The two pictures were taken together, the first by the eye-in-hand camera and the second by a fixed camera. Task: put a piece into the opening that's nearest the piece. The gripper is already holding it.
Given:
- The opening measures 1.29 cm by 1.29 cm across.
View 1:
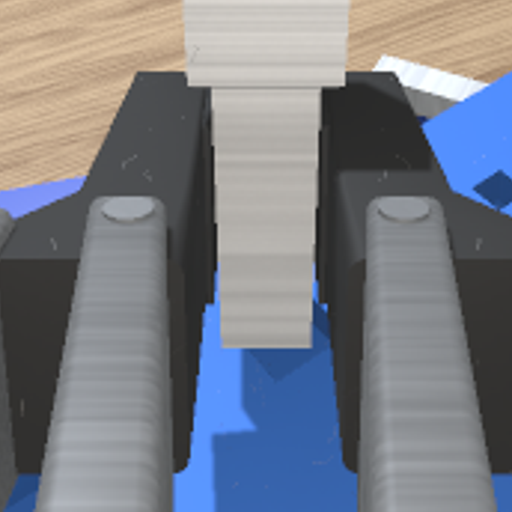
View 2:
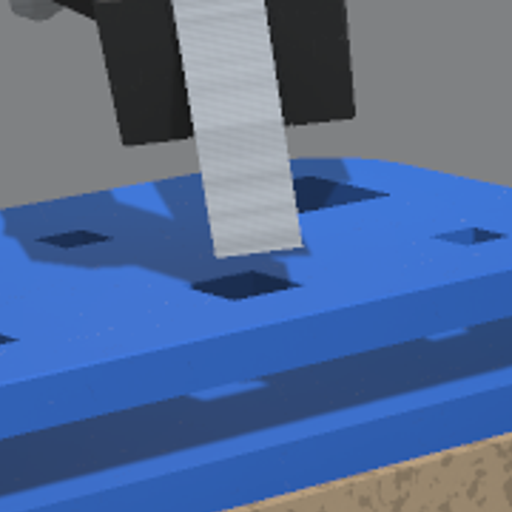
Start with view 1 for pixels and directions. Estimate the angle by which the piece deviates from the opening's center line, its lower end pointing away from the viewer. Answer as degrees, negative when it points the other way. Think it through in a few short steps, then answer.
If it were straight, the piece would be seen about 37° from end-on
It's seen about 41° from end-on
Its upper end leans 41 - 37 = 4° away from the viewer, so its lower end points toward the viewer
Final answer: -4

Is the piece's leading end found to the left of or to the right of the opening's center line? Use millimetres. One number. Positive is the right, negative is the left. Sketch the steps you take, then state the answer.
Lower end at [266, 313], opening at [286, 327]
Gap along the axis ≈ 6.2 mm
Pushed straight in, it lands at [269, 338]
Its miss has a component of 18.0 px to the left
Scale that way ≈ 6.75 px/mm
Offset = 18.0 / 6.75 = 2.7 mm
Final answer: -2.7

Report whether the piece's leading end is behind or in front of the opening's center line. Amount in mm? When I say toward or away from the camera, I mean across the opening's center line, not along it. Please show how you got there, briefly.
View 1: lower end at [266, 313], opening at [286, 327]
View 2: lower end at [257, 239], opening at [243, 285]
Let g be the gap along the axis, d the offset away from view 1's camera, and s the offset to the right in view 1
s ≈ -2.7 mm
In view 1 it looks 2.3 mm out along the axis: 0.58 g + 0.81 d + 0.01 s = 2.3
In view 2 it looks 6.5 mm out along the axis: 0.97 g - 0.23 d - 0.03 s = 6.5
Solving: g = 6.2 mm, d = -1.6 mm
Final answer: in front, 1.6 mm

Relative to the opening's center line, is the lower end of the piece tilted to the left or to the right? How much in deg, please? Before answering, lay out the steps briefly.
Lower end at [266, 313]
50 mm back along its center line: [266, 27]
If it were straight, that would be at [228, 48]
The difference has a component of 40.3 px to the right
At about 8.72 px/mm, that's 40.3 / 8.72 = 4.6 mm
Its upper end leans asin(4.6 / 50) = 5° that way, so its lower end points to the left
Final answer: left, 5 deg

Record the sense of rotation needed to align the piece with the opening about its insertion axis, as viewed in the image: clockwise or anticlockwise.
anticlockwise

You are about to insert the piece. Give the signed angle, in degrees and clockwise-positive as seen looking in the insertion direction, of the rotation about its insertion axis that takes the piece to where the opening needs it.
-35°
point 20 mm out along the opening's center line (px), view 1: [275, 241]
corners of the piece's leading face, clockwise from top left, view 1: [224, 281], [308, 281], [310, 347], [221, 347]
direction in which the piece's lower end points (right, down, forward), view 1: [0.00, 0.78, 0.62]
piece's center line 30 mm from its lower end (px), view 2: [224, 36]
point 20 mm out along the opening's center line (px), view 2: [233, 148]
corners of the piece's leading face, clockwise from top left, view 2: [213, 232], [298, 221], [302, 246], [215, 258]
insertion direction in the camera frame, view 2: [0.00, 0.92, 0.38]
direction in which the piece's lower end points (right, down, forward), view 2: [0.07, 0.88, 0.47]
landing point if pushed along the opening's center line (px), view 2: [260, 281]

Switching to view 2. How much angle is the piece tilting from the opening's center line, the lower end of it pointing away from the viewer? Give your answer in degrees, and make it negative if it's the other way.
+4

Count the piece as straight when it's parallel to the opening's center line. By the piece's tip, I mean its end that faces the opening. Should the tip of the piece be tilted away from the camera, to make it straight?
No

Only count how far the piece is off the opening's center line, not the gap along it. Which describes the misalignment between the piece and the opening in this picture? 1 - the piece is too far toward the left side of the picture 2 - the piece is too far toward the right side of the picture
2

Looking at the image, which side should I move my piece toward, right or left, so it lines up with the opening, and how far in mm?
Left, 2.5 mm
